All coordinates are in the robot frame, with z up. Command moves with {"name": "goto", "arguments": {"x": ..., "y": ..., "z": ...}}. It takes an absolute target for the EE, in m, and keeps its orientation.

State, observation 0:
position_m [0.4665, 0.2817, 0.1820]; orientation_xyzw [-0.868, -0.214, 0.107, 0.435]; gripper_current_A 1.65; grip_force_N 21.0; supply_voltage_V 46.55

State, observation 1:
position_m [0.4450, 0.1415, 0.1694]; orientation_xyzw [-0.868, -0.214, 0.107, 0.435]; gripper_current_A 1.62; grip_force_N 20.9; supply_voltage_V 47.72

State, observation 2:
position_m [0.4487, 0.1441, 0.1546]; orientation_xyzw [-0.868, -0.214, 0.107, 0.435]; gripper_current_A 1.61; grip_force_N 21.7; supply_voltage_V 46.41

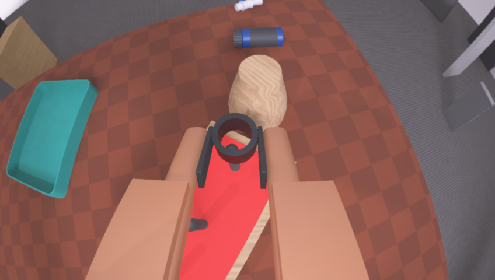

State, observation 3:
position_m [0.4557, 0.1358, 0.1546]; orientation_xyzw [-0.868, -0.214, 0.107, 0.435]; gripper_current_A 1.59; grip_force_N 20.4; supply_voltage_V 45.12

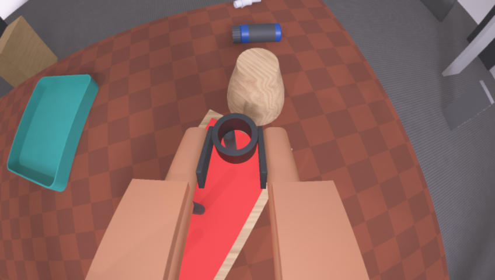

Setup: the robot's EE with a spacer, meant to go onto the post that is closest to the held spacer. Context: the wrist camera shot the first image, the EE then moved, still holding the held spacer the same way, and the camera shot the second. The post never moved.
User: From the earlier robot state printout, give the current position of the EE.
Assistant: [0.4557, 0.1358, 0.1546]
